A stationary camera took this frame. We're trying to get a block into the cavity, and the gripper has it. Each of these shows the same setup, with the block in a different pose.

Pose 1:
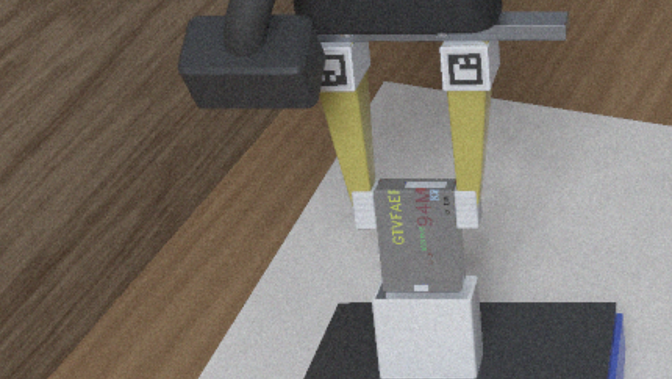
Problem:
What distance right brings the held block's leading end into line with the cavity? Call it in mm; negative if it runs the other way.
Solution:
0.0
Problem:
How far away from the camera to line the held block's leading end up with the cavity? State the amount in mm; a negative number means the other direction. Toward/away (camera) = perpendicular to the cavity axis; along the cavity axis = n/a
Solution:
0.0
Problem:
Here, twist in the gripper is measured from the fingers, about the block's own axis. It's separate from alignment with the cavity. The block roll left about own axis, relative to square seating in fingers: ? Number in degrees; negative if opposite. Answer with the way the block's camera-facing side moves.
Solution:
0
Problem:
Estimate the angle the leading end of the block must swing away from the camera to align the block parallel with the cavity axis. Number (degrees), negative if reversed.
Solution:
0

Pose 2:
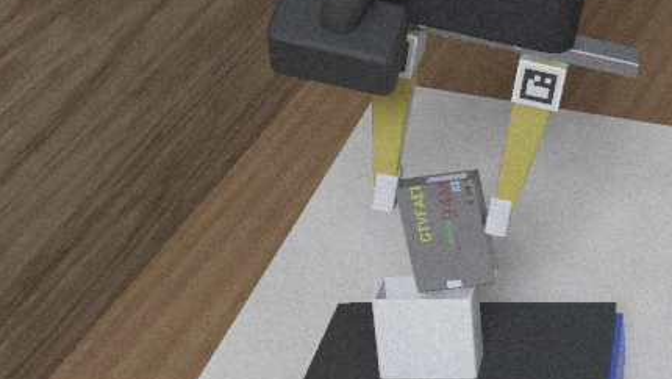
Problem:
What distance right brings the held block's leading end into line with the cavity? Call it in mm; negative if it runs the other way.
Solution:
-13.1
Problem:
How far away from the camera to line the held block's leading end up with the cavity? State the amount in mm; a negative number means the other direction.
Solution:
3.0
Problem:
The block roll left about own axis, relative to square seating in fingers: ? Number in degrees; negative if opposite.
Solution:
1
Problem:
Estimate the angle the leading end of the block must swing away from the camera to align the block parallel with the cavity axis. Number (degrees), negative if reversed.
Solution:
5

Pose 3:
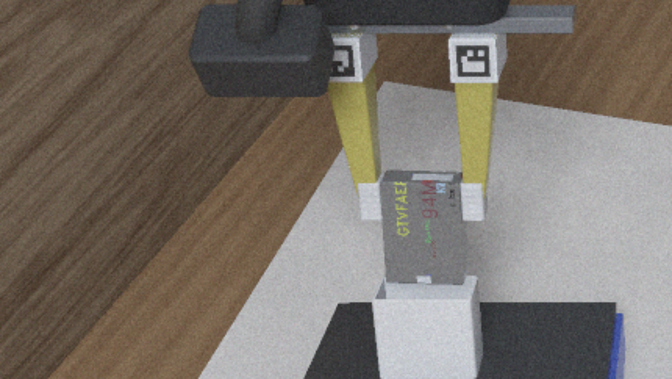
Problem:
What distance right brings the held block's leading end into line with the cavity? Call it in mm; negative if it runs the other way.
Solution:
-1.2
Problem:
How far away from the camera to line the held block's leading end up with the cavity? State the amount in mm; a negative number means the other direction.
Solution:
-4.3
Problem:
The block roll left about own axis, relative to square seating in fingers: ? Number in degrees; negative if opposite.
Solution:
0
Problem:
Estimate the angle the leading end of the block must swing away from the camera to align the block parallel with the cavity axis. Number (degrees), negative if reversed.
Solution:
-1

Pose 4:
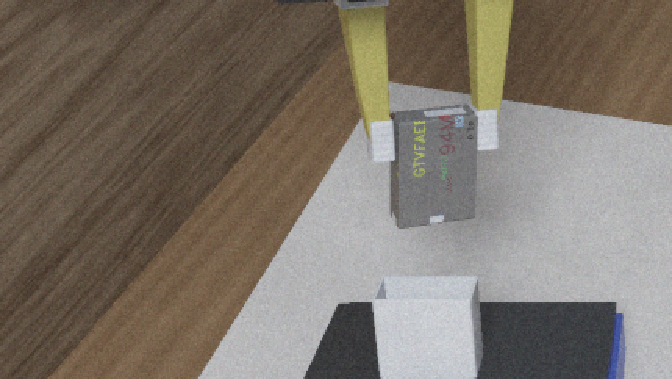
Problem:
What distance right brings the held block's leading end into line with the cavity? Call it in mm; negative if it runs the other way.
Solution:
-5.1
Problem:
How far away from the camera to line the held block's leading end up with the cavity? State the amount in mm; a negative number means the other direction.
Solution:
-0.9
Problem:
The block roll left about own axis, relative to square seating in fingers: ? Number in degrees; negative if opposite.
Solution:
-4
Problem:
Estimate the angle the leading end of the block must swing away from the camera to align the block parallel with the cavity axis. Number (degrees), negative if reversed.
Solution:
-1

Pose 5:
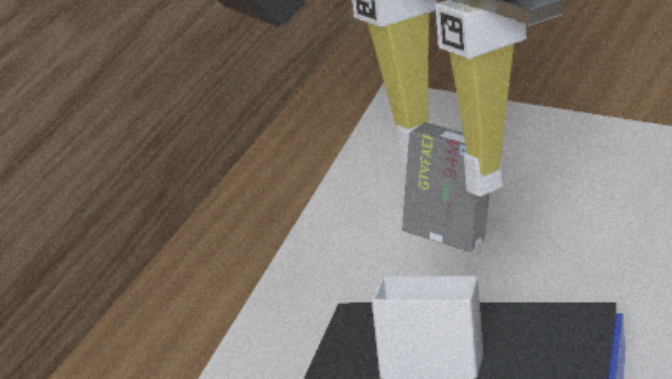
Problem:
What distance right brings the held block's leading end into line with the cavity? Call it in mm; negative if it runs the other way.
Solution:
-8.7
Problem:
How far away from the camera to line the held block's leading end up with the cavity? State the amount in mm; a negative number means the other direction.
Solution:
-8.7
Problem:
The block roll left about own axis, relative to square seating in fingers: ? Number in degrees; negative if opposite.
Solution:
-24
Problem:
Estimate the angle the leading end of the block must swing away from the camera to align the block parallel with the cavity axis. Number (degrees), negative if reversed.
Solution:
-2

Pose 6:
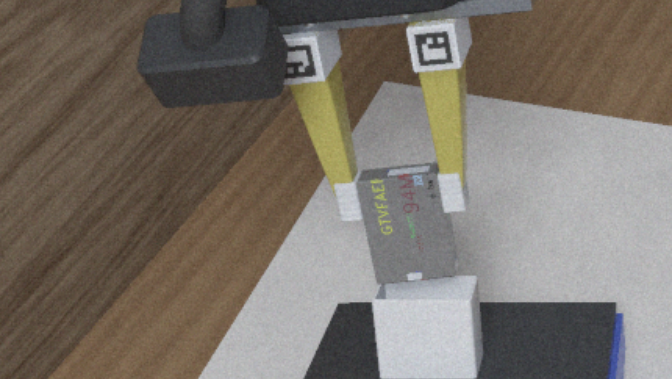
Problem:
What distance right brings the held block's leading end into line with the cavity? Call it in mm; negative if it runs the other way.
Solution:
2.1
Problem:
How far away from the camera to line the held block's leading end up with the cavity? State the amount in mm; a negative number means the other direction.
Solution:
4.1
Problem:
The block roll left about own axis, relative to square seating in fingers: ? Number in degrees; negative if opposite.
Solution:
-3
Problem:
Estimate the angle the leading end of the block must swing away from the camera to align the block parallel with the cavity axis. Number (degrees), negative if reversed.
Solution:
1

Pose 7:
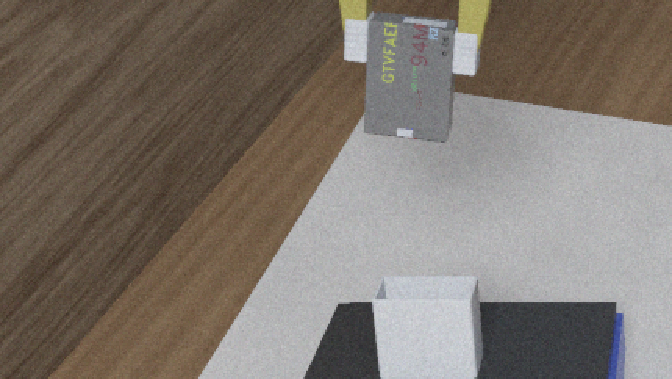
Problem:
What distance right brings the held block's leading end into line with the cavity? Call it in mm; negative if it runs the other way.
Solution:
1.2
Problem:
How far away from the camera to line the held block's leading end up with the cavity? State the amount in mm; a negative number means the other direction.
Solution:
7.3
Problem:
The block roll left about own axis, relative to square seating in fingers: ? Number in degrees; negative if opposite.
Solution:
0
